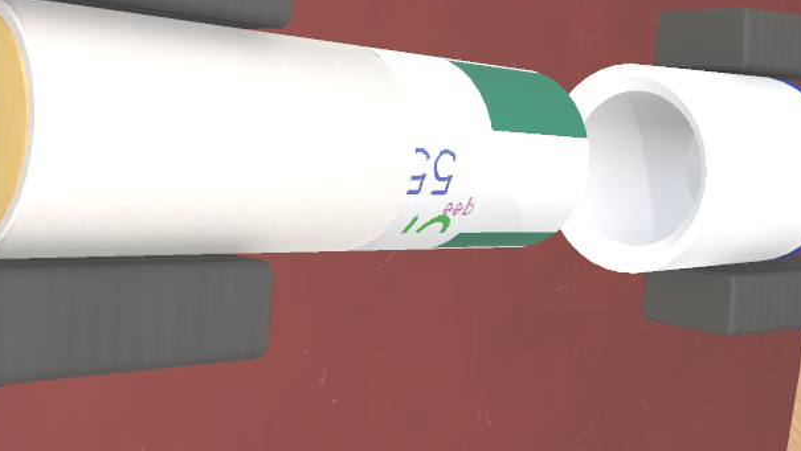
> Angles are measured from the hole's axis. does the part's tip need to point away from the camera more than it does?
no
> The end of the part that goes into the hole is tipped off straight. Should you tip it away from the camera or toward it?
toward
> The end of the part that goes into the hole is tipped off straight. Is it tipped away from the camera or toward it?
away
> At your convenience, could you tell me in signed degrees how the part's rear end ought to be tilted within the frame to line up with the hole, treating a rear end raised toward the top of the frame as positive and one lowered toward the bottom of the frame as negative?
-2°
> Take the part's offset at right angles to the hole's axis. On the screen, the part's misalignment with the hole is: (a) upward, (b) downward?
(a) upward
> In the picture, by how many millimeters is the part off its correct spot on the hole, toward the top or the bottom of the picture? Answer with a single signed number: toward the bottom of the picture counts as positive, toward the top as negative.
-1.2 mm
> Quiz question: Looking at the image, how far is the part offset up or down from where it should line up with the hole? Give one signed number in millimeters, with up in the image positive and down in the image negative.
+1.2 mm
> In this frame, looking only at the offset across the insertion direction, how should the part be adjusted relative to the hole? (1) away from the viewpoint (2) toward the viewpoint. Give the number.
1
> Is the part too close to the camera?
Yes.
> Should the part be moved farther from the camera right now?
Yes
